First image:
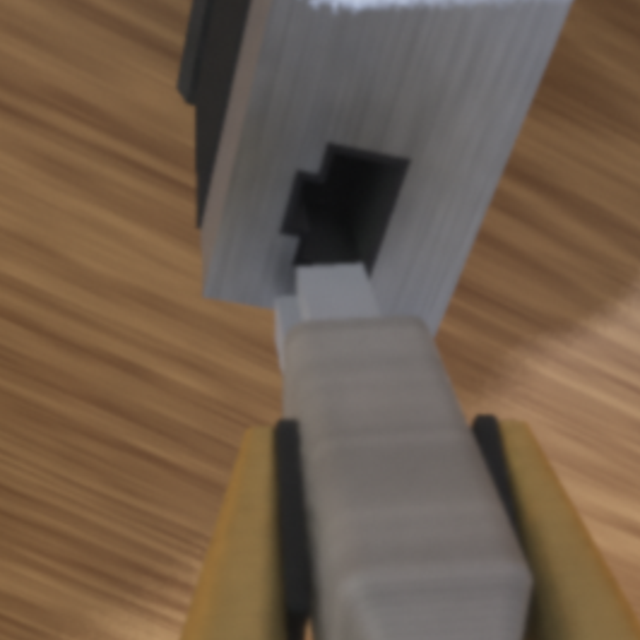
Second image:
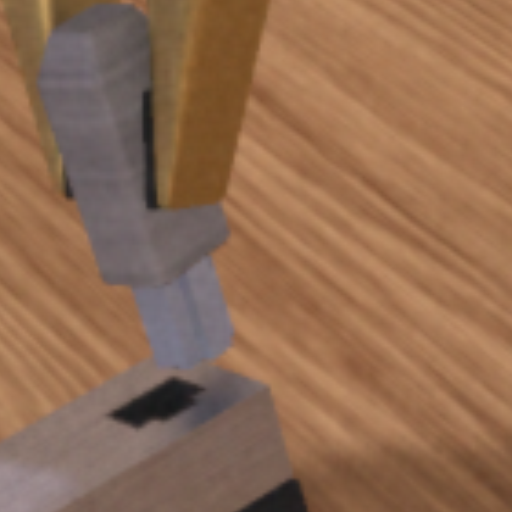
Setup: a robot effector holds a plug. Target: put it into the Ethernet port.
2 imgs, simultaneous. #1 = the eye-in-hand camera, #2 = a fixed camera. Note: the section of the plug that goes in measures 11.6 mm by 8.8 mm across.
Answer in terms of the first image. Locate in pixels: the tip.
(327,313)
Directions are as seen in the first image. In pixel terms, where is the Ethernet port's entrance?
(349,214)
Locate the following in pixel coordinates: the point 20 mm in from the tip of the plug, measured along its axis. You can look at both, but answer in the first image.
(359,431)
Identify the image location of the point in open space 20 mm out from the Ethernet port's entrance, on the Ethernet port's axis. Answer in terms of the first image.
(377,316)
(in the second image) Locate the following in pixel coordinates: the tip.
(196,351)
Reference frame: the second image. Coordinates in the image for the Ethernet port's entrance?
(155,402)
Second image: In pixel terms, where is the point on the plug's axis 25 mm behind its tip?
(148,198)
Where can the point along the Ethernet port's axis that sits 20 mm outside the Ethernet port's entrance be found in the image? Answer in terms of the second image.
(119,283)
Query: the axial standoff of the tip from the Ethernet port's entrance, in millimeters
4.1
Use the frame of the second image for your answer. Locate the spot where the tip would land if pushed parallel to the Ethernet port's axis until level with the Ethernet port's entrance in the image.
(203,374)
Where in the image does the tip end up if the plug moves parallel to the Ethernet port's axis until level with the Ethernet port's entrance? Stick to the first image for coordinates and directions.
(323,293)
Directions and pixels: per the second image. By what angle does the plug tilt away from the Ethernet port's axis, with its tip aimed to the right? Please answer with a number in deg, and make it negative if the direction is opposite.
+1
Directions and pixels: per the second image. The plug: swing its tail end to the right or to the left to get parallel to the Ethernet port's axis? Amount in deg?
1° right
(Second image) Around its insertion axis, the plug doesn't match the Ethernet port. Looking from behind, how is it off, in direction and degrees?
Counter-clockwise by 14°
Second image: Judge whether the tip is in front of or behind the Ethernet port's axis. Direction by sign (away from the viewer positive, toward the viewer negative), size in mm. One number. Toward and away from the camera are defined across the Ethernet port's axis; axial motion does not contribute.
+4.7
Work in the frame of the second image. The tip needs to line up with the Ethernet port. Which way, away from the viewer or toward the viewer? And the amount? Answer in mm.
4.7 mm toward
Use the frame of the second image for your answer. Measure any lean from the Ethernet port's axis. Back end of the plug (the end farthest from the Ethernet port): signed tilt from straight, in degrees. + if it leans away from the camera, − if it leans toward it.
2°
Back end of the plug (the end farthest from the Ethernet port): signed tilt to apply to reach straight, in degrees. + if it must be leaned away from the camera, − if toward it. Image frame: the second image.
-2°
